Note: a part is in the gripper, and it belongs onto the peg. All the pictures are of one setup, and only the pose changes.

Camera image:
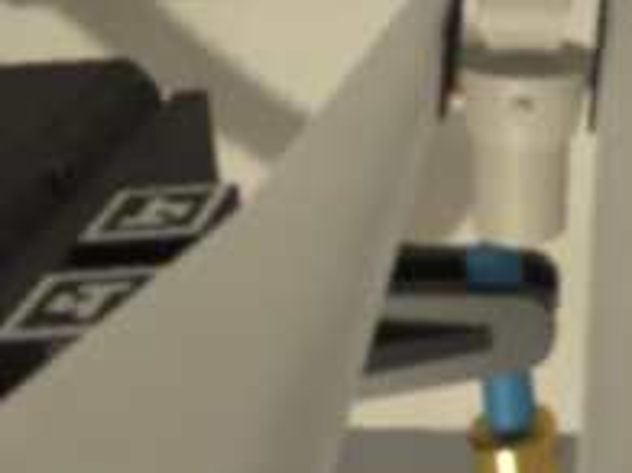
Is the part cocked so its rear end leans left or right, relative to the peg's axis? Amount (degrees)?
Right, 7 degrees
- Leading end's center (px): (520, 227)
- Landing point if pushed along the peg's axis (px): (521, 240)

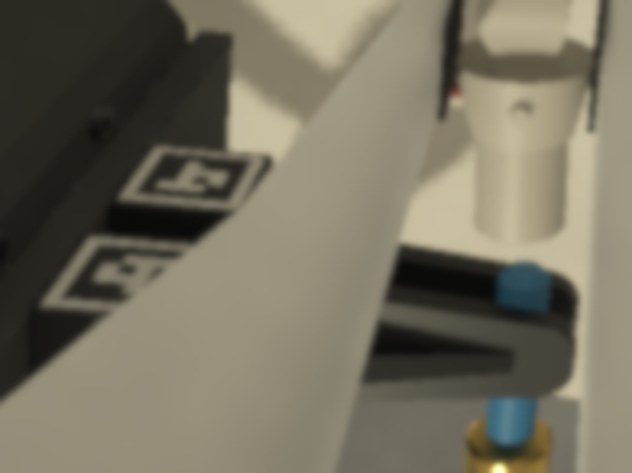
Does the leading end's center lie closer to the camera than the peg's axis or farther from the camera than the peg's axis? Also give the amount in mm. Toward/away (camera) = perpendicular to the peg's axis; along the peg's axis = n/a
Farther, 0.2 mm
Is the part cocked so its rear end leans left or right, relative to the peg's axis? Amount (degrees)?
Left, 3 degrees
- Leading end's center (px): (519, 223)
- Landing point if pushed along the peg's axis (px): (515, 268)

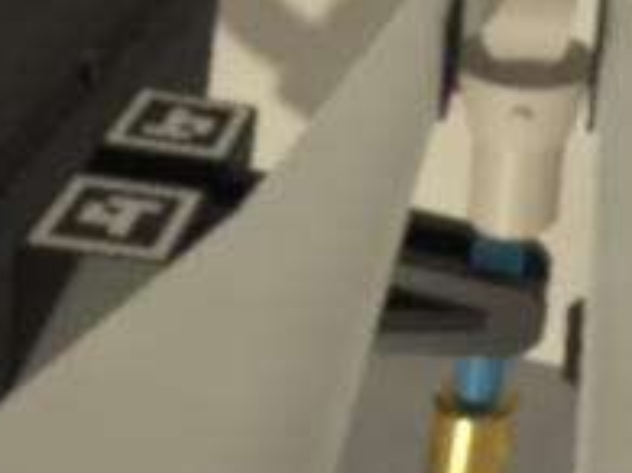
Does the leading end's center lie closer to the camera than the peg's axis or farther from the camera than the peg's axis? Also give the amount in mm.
Closer, 2.8 mm
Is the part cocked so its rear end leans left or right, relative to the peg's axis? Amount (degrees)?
Left, 4 degrees
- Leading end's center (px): (512, 214)
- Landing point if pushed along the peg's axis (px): (508, 244)

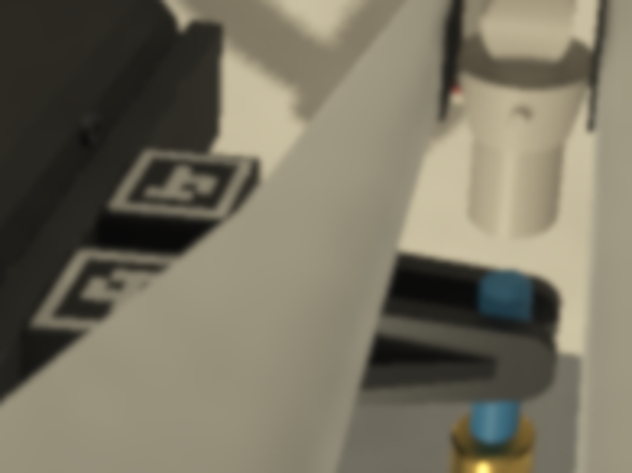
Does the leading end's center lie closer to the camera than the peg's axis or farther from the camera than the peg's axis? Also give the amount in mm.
0.0 mm
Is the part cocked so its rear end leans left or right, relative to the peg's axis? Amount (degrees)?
0 degrees
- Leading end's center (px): (512, 214)
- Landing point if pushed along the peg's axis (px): (507, 277)

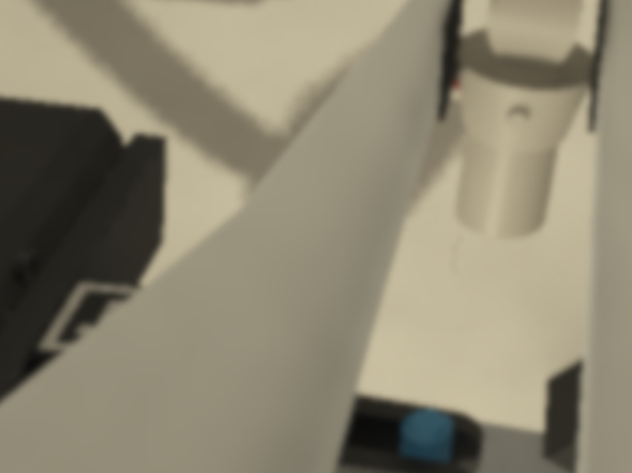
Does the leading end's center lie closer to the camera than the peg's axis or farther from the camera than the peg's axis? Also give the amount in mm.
Farther, 0.8 mm
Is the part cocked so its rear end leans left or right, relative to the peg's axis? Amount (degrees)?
Right, 3 degrees
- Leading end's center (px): (500, 215)
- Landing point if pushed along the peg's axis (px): (478, 416)

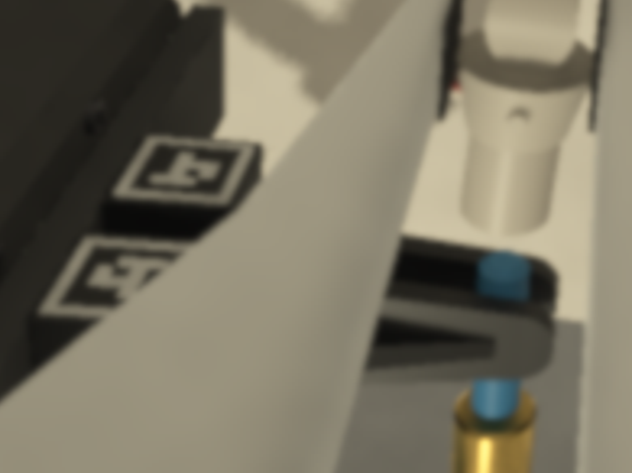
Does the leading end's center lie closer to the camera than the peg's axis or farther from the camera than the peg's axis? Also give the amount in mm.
Closer, 2.9 mm
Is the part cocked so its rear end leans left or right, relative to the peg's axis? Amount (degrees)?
Right, 4 degrees
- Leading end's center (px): (504, 210)
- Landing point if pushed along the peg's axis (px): (500, 272)

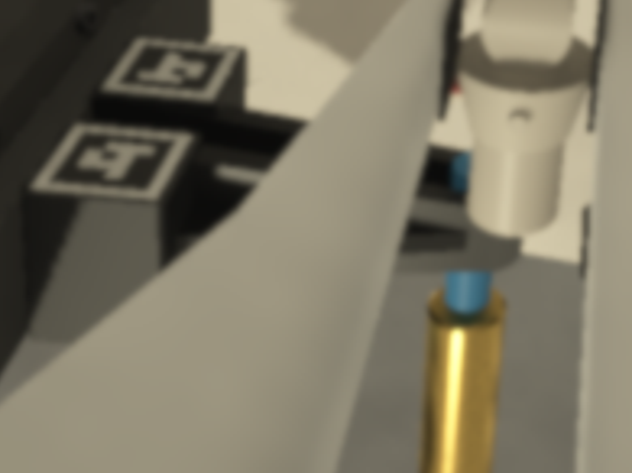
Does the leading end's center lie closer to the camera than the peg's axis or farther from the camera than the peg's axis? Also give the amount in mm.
Closer, 16.5 mm
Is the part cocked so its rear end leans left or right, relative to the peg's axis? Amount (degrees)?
0 degrees
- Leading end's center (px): (513, 210)
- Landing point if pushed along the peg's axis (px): (512, 226)

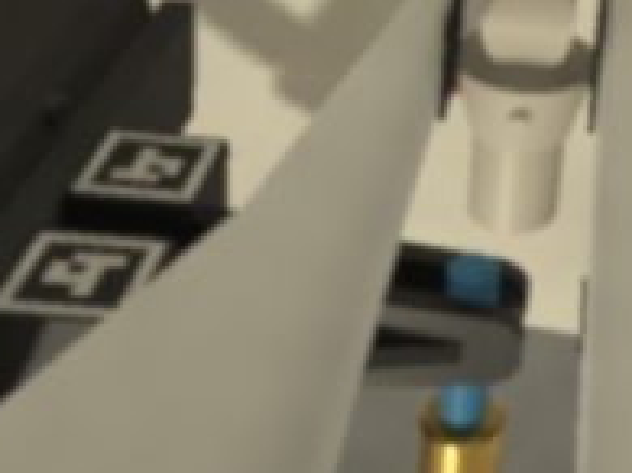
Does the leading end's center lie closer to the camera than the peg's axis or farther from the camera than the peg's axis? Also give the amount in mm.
Farther, 0.9 mm
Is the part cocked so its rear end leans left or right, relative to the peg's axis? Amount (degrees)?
0 degrees
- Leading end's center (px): (512, 208)
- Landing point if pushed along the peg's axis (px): (507, 259)
